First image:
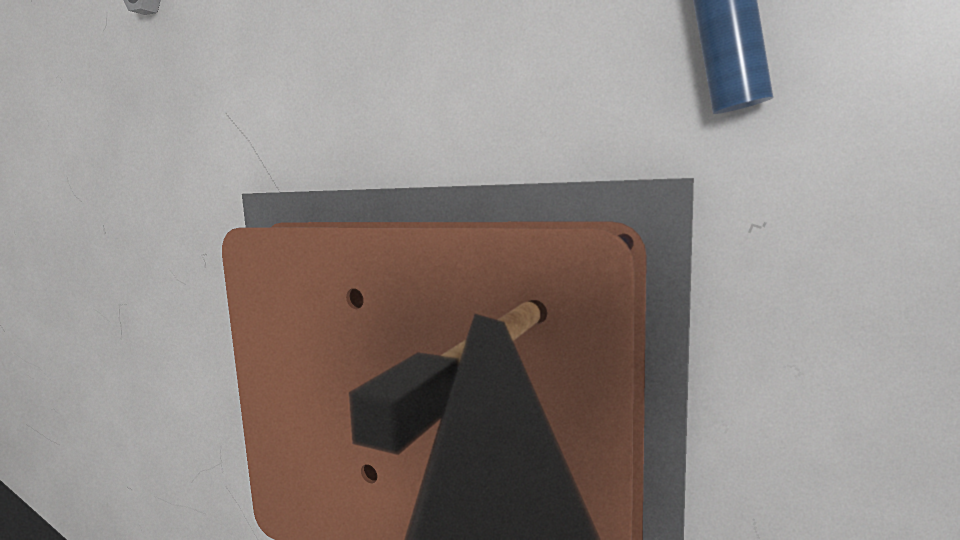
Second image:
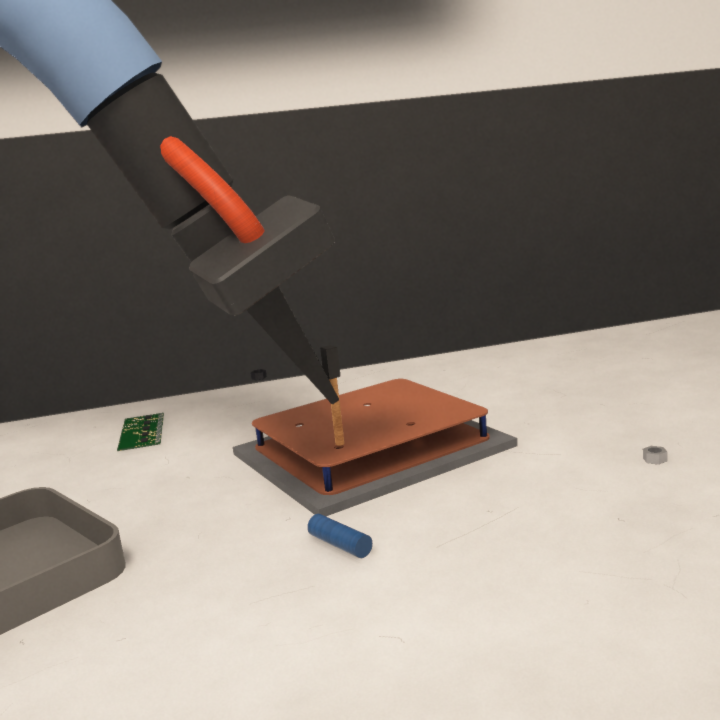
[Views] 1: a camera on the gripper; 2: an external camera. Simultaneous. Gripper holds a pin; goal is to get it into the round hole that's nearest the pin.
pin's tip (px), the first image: (528, 313)
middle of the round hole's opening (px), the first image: (535, 312)
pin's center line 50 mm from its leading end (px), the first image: (422, 388)
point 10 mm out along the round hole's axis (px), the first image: (520, 322)
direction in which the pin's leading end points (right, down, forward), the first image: [0.43, -0.17, 0.89]
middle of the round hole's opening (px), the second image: (338, 446)
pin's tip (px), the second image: (339, 443)
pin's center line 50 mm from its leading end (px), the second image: (331, 368)
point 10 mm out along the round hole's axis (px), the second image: (337, 432)
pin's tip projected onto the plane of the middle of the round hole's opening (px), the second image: (340, 446)
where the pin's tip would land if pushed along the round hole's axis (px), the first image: (531, 311)
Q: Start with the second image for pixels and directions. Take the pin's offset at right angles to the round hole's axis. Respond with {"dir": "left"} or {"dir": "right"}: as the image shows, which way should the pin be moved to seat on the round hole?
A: {"dir": "left"}
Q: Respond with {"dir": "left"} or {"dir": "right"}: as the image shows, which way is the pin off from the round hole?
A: {"dir": "right"}
